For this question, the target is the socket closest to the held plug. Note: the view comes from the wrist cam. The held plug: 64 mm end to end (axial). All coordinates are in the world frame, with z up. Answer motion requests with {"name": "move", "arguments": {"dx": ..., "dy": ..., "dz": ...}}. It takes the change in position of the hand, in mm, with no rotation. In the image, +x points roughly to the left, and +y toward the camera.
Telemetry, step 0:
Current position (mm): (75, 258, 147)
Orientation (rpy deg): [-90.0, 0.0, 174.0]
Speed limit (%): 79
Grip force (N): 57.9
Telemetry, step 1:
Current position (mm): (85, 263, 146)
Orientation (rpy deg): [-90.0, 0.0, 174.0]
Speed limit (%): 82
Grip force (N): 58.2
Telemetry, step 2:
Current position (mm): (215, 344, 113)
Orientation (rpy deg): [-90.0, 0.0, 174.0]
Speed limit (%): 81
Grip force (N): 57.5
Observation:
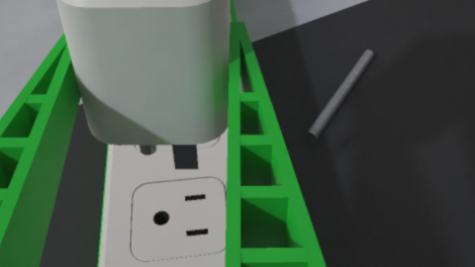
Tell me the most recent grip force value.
57.5 N
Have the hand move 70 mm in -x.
{"name": "move", "arguments": {"dx": -70, "dy": 0, "dz": 0}}
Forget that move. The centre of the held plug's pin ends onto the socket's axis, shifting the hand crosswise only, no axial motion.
{"name": "move", "arguments": {"dx": 0, "dy": -2, "dz": 0}}
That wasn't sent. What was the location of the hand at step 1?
(85, 263, 146)
